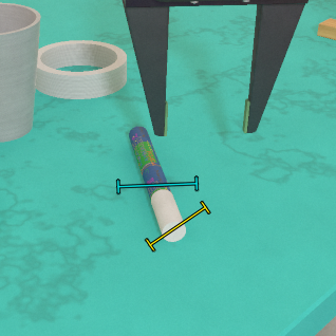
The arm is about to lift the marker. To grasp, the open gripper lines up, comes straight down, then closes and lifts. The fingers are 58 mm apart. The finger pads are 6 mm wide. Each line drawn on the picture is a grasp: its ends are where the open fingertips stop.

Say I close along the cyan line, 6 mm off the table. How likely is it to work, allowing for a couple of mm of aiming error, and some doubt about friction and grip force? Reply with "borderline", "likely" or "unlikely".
likely
